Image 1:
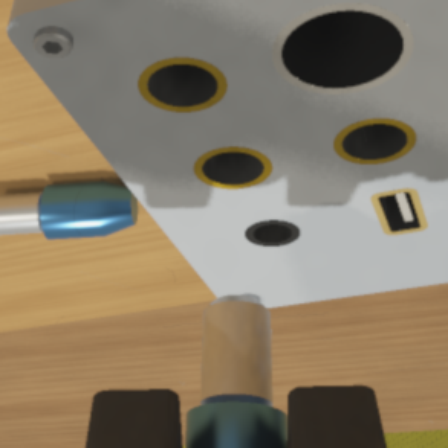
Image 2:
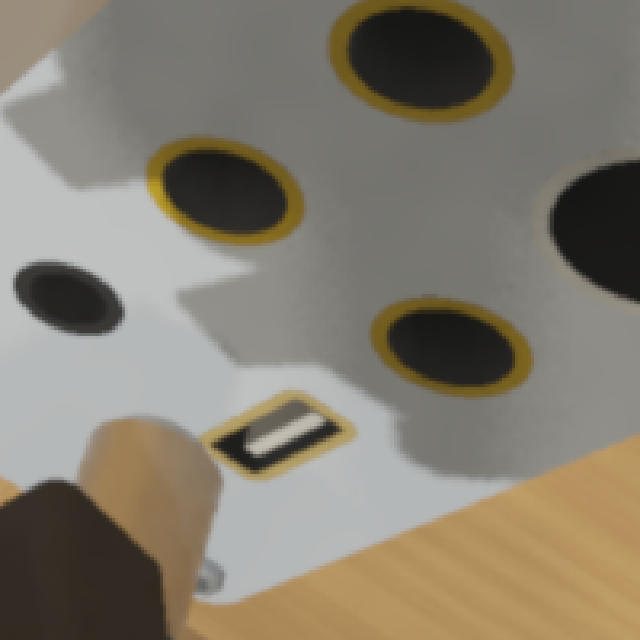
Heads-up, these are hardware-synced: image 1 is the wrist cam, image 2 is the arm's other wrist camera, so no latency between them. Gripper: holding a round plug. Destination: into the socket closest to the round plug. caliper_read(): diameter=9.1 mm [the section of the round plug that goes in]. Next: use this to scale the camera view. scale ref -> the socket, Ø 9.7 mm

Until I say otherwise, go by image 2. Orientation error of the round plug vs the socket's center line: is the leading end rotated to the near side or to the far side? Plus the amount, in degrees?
0.5° to the near side
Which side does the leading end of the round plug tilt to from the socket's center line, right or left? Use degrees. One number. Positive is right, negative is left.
2.6
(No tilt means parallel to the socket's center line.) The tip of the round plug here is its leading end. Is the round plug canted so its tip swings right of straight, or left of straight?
Right
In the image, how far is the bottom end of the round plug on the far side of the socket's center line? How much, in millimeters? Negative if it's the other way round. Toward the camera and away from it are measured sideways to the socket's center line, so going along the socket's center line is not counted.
0
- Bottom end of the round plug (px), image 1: (236, 303)
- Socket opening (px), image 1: (233, 168)
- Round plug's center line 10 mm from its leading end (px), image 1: (236, 382)
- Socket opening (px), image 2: (224, 192)
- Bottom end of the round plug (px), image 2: (160, 444)
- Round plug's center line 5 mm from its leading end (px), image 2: (139, 514)
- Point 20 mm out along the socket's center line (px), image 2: (164, 428)
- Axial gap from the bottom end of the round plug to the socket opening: 21 mm
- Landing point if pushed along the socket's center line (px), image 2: (224, 193)
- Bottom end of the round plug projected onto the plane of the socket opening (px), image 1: (233, 168)
